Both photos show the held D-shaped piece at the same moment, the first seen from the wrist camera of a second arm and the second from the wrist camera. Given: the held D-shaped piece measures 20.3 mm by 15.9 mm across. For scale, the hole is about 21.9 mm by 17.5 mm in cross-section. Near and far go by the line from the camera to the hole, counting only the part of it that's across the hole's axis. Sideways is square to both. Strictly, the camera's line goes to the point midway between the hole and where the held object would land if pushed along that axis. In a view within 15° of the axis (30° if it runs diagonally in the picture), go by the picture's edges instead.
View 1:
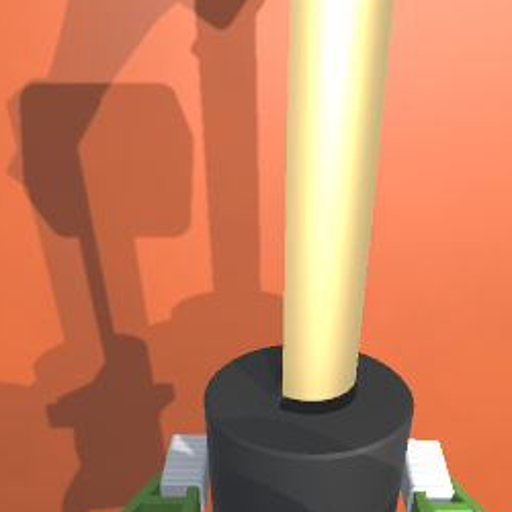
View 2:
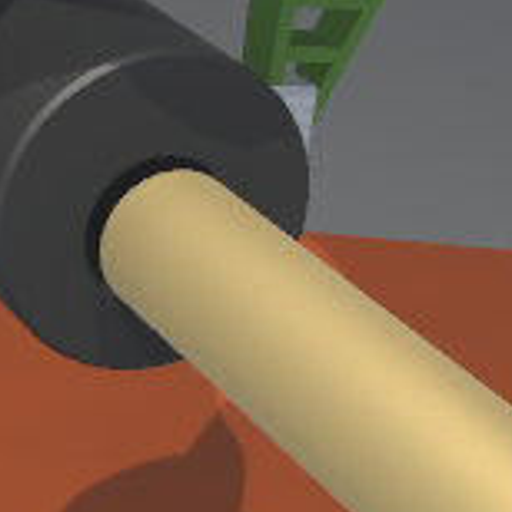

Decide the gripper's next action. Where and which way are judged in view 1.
It's lined up and straight, so push it straight in.
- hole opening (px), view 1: (308,387)
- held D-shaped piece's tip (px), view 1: (309,376)
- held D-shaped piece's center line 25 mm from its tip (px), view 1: (314,265)
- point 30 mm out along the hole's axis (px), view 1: (315,253)
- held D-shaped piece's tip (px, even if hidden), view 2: (170,240)
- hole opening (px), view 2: (161,233)
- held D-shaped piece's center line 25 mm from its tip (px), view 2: (264,320)
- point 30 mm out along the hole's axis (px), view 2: (274,328)
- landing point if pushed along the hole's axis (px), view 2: (161,233)
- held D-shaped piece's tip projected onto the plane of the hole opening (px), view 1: (308,387)
